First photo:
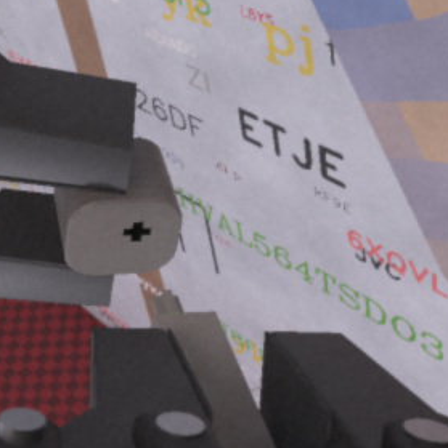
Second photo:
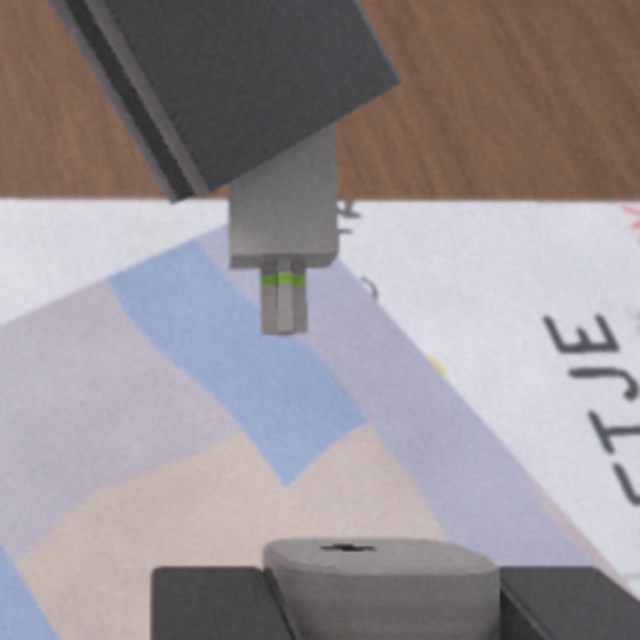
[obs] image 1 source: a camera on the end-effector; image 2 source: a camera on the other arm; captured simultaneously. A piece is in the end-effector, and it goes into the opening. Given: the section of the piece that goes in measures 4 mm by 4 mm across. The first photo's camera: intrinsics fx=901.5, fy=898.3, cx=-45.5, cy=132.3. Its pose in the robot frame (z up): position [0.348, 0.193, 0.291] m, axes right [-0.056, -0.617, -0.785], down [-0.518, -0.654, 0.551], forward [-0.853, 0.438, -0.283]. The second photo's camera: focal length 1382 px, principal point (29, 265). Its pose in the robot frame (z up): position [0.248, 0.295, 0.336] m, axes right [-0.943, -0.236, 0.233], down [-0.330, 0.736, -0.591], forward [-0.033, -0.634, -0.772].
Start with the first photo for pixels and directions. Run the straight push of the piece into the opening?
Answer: Not yet. Tilt the piece's tail end 5° to the left, pivoting on its tip. Roll it 6° anticlockwise, as seen from its tail end. Shift the piece 1 mm to the left and 5 mm away from the viewer. Then guide it straight in.
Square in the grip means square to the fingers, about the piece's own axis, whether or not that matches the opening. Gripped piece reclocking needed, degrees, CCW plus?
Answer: +6°
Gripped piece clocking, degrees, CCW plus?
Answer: -6°
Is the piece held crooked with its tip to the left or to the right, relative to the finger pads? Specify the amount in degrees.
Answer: 9° left
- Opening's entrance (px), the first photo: (137, 231)
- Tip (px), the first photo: (163, 298)
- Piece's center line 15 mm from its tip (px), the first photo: (196, 384)
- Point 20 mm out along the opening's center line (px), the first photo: (162, 327)
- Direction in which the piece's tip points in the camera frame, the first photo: [-0.12, -0.63, 0.77]
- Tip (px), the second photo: (284, 333)
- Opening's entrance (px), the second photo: (348, 548)
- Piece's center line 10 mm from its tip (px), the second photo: (281, 222)
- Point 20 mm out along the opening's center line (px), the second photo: (344, 320)
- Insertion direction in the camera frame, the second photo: [0.00, 1.00, -0.07]
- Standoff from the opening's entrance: 19 mm
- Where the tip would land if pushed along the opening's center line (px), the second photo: (287, 548)
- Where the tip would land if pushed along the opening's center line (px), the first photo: (138, 208)
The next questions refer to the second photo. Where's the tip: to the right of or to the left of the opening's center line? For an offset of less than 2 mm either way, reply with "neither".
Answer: Left
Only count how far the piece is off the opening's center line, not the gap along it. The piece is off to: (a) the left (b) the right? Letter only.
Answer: a
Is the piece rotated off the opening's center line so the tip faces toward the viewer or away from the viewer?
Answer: Toward
